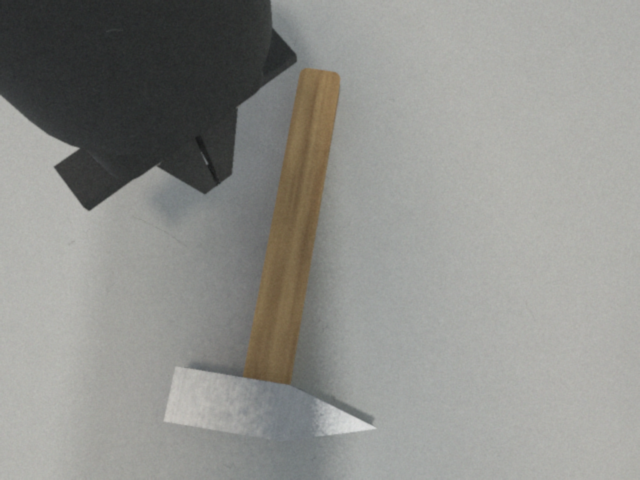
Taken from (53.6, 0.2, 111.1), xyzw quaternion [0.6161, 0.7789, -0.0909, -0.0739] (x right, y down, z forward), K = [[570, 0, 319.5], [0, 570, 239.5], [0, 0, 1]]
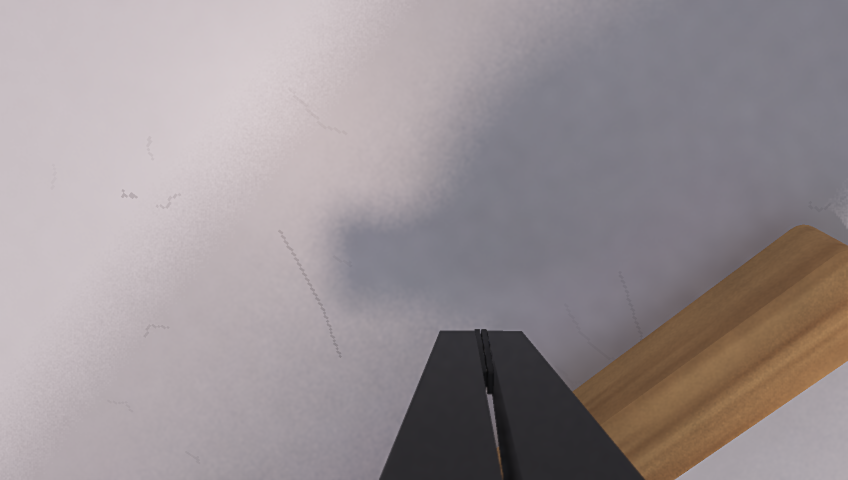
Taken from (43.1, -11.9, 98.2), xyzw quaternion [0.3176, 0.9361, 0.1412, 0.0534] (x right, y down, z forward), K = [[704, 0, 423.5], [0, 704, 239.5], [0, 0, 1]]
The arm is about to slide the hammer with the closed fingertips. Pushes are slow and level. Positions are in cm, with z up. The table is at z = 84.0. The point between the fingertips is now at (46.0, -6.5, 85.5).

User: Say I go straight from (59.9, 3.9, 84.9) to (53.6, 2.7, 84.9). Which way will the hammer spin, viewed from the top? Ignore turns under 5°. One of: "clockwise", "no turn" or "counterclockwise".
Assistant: counterclockwise
